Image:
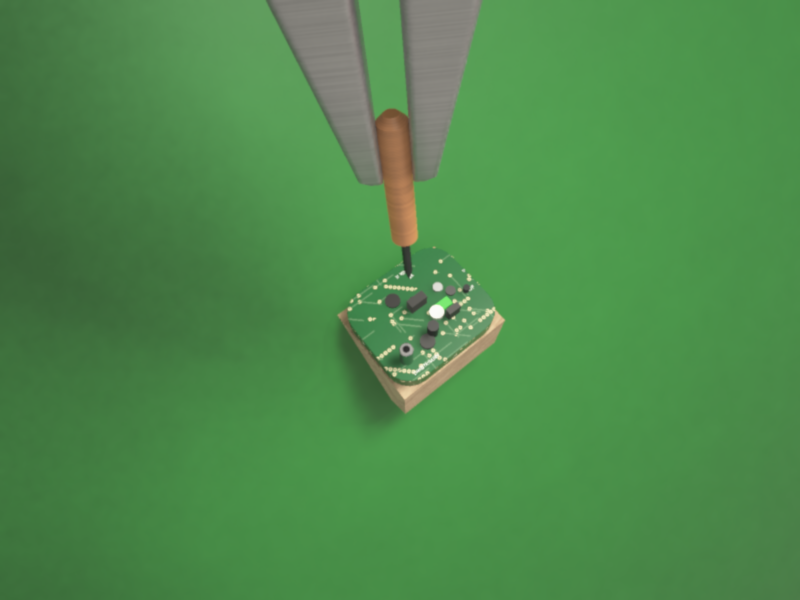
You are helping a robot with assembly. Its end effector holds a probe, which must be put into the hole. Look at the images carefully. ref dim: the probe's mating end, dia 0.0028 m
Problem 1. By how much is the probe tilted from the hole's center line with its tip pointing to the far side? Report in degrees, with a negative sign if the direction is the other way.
-11

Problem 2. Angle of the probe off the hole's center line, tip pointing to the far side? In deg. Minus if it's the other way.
-11

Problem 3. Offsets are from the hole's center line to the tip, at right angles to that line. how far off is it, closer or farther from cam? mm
farther, 10.0 mm

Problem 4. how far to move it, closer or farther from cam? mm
closer, 10.0 mm

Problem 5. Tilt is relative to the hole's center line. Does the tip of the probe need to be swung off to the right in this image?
No.

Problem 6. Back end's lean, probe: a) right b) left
b

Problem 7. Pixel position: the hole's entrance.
(406, 349)

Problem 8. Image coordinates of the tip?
(409, 278)

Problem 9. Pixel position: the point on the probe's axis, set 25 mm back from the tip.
(403, 225)

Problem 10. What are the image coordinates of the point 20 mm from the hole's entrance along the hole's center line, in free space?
(405, 332)

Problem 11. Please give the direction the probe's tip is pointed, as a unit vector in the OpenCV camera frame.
[0.08, 0.58, 0.81]

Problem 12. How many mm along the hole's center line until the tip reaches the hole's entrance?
44.7 mm

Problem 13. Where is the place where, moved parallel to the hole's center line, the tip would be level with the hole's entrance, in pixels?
(409, 326)

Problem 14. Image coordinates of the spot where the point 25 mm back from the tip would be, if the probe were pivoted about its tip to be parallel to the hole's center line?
(408, 238)
